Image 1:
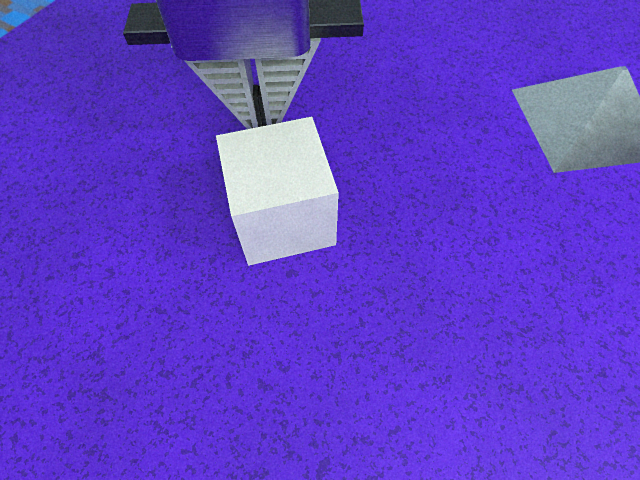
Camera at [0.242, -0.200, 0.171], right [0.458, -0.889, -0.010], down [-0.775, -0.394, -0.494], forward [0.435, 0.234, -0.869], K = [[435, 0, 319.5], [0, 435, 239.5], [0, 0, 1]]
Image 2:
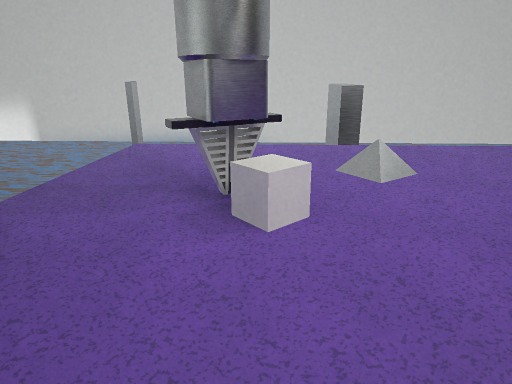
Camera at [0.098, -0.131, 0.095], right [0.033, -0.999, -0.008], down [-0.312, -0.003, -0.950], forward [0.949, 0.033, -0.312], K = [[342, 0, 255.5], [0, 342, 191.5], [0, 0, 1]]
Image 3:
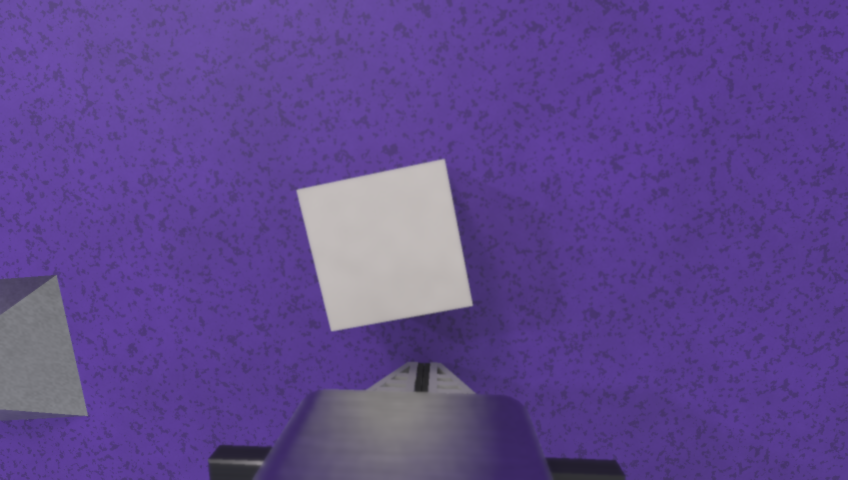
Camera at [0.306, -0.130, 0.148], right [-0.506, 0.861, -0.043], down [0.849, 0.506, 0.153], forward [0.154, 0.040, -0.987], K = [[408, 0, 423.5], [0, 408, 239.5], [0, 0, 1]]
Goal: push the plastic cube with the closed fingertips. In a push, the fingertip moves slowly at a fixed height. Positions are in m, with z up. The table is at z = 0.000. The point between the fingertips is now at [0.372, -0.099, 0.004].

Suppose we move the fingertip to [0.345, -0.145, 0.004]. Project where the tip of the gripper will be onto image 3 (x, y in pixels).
[350, 250]

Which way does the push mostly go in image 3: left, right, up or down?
up

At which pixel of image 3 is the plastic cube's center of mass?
[394, 237]

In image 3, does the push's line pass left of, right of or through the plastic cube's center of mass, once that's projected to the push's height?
Left of it

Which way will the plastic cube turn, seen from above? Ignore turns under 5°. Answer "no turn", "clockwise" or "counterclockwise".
clockwise

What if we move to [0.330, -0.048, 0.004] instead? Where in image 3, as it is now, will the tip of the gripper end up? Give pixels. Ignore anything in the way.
[603, 348]
